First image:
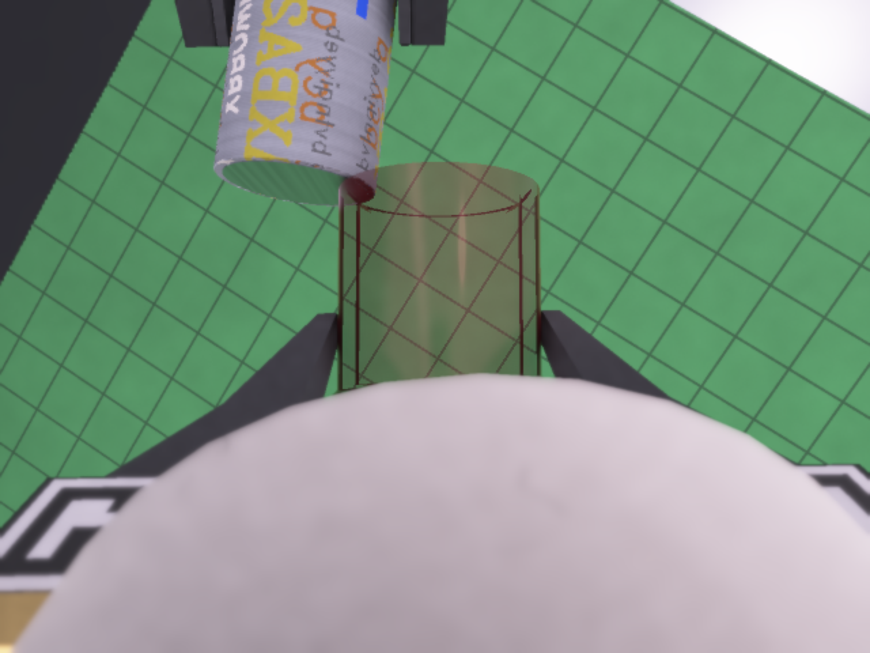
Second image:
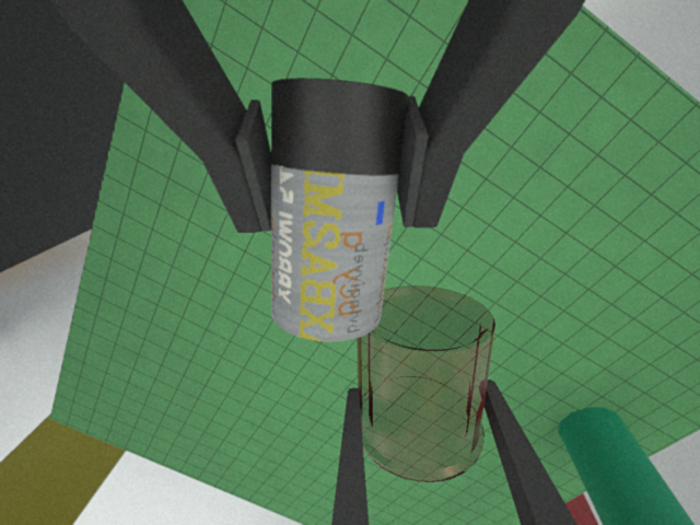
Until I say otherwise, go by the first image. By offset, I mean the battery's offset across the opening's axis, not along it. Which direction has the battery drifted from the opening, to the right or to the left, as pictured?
It has drifted to the left.
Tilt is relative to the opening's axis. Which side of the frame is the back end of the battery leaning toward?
Right
